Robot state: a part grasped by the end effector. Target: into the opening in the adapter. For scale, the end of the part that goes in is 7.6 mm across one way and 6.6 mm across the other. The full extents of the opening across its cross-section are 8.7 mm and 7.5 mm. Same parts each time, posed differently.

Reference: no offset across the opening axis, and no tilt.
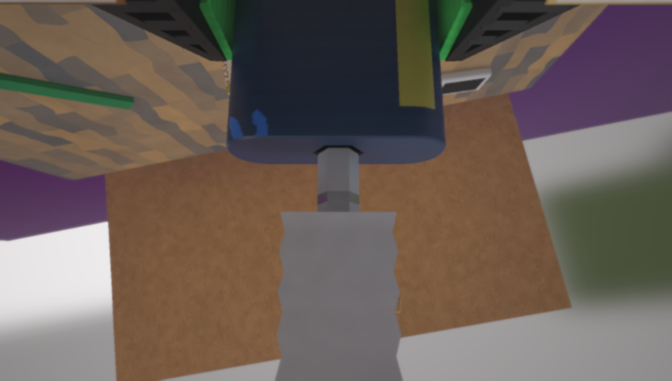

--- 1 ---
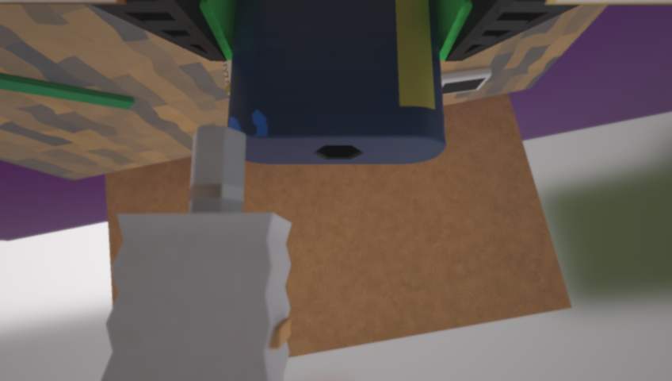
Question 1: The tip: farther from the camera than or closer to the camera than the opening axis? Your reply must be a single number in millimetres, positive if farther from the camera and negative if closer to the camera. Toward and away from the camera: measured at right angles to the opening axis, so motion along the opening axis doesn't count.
-14.1
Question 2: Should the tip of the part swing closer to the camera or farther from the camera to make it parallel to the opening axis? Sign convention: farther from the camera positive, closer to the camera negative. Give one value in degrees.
+2.5
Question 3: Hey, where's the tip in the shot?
x=219, y=133
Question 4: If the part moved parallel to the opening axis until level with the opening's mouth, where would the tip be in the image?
x=220, y=116

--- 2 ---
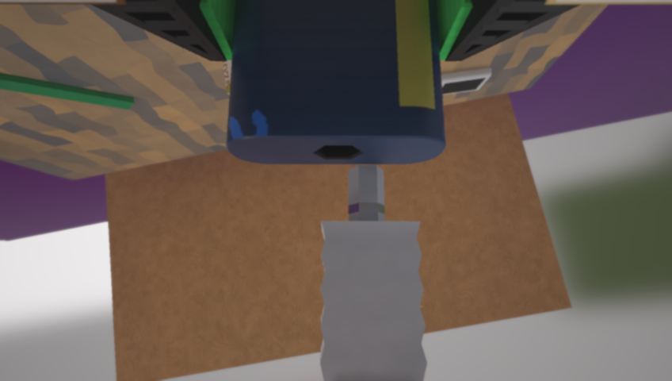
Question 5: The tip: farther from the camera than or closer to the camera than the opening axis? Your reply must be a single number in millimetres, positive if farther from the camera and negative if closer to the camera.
+10.8
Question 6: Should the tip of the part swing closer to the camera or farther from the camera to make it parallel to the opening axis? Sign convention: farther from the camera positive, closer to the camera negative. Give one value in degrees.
0.0
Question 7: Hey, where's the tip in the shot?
x=365, y=169
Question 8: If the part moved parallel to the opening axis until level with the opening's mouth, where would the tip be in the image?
x=365, y=168

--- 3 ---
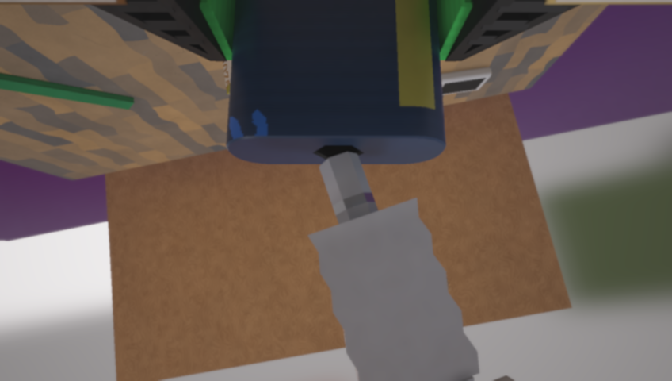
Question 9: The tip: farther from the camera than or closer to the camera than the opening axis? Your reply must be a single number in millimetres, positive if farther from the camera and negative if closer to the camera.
0.0
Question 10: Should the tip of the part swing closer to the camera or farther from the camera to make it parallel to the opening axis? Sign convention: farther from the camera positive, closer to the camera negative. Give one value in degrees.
+1.5
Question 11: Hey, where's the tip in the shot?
x=338, y=159
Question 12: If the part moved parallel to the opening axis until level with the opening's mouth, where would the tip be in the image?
x=338, y=152

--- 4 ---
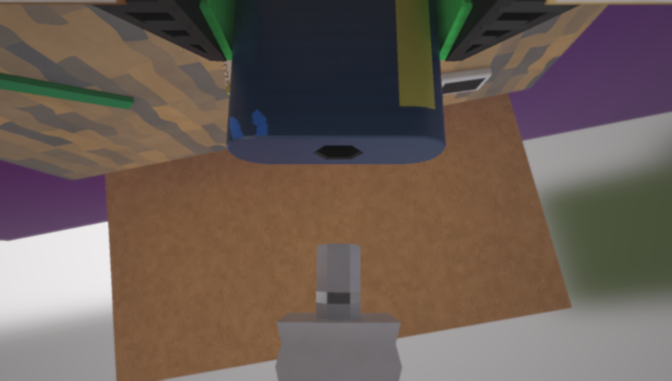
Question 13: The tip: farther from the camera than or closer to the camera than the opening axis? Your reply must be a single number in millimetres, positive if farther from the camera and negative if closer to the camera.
-0.2
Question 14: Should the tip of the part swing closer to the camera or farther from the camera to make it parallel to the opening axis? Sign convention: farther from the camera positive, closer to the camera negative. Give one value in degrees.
+0.3
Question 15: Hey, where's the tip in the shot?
x=338, y=245
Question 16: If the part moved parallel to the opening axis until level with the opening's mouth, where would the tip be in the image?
x=338, y=152

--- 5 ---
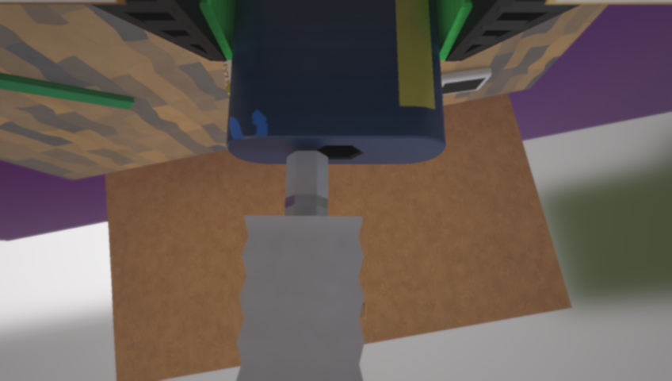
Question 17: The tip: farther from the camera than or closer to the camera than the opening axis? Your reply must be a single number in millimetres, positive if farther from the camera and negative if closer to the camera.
-0.8
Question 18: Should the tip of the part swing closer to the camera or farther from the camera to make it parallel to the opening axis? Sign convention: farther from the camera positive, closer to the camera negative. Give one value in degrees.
-0.2
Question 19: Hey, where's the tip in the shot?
x=307, y=156
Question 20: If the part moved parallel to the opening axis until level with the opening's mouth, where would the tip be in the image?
x=307, y=151

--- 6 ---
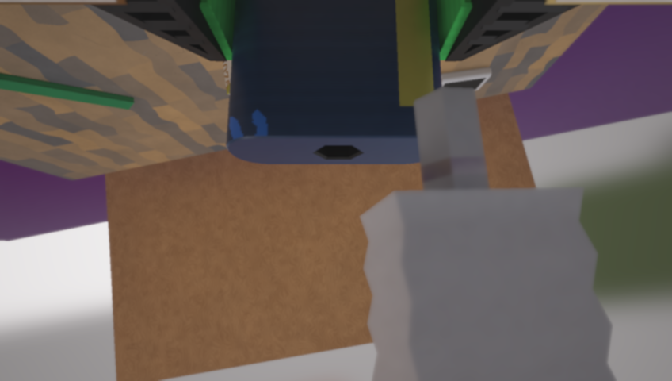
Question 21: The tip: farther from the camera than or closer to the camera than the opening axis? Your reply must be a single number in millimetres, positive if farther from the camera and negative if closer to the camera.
-24.9
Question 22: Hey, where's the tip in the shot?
x=444, y=100
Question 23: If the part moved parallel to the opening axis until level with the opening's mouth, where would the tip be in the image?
x=443, y=80

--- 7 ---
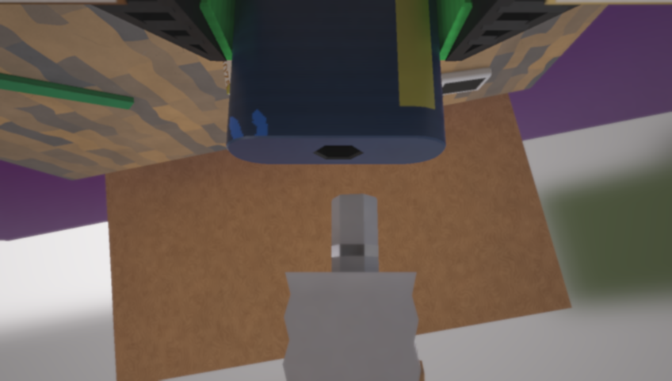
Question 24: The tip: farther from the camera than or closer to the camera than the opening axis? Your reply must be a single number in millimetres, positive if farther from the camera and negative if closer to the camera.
-5.4
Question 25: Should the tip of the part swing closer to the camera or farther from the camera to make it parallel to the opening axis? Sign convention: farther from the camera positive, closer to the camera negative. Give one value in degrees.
0.0
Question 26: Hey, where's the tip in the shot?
x=354, y=198
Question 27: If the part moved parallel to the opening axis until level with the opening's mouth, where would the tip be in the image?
x=353, y=142
